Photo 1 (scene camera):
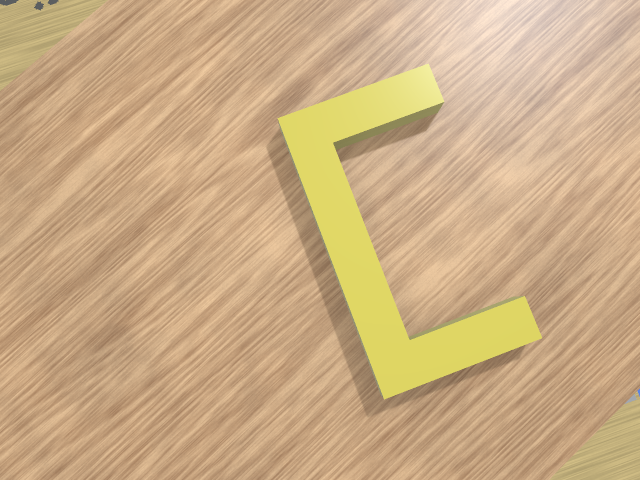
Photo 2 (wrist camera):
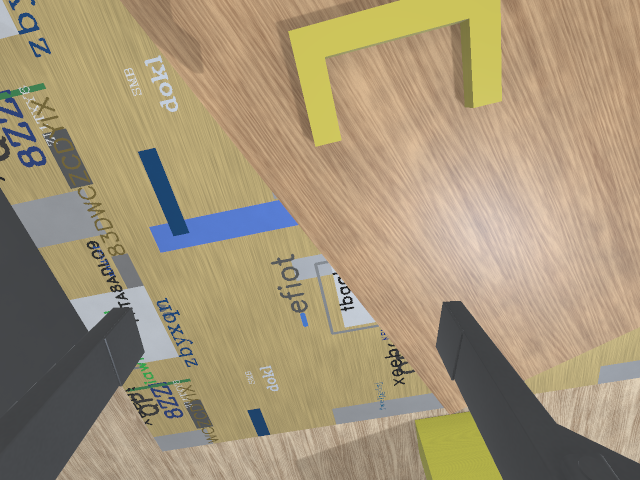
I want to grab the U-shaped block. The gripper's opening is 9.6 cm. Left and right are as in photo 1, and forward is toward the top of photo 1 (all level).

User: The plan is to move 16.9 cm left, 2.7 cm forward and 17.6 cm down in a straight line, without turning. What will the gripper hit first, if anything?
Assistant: Nothing
